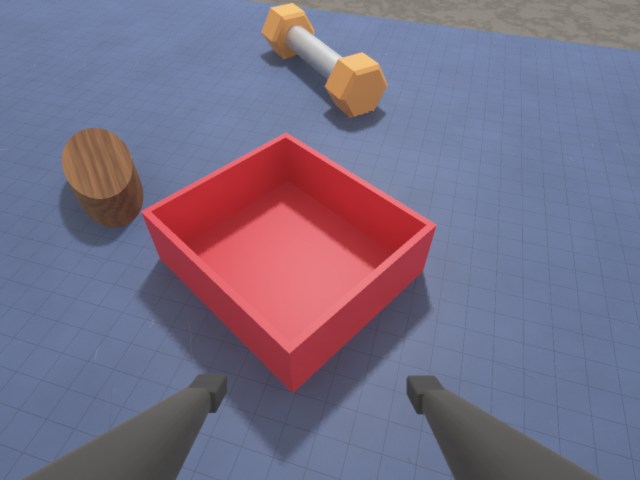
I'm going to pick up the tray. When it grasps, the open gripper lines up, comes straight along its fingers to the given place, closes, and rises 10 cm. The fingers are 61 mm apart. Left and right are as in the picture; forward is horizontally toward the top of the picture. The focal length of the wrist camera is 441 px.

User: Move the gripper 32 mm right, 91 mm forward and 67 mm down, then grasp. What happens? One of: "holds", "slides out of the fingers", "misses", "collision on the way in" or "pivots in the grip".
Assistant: holds

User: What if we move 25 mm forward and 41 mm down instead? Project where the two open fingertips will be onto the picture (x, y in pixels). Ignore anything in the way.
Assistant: (248, 369) and (384, 370)

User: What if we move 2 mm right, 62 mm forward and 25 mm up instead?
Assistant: (244, 205) and (399, 207)

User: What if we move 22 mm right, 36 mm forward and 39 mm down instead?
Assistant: (297, 345) and (429, 346)

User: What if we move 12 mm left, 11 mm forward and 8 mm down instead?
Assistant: (202, 364) and (367, 366)
